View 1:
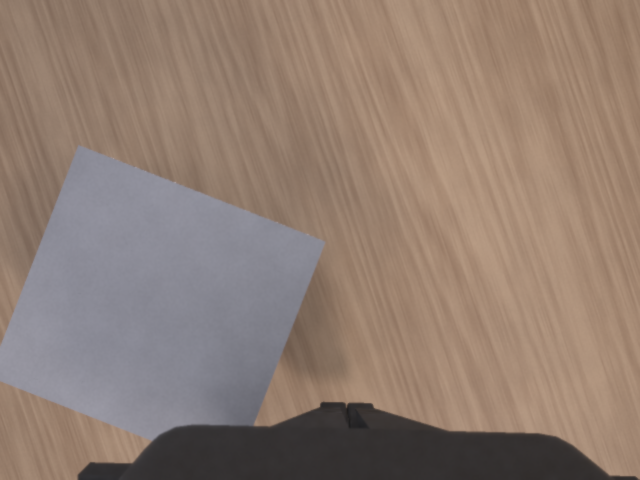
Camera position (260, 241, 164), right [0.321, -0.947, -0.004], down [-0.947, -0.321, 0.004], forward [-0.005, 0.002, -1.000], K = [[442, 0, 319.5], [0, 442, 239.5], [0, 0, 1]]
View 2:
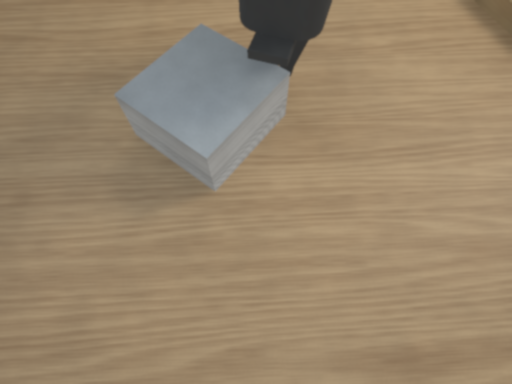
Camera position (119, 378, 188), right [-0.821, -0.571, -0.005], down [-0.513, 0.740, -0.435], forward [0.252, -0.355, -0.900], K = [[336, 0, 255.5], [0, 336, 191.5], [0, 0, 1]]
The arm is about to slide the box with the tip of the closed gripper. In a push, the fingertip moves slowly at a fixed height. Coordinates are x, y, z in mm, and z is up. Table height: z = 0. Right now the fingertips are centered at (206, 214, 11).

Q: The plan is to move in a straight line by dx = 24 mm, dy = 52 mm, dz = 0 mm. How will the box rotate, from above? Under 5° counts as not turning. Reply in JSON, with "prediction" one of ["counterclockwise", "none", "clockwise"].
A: {"prediction": "counterclockwise"}

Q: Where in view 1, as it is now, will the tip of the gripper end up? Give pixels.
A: (227, 297)
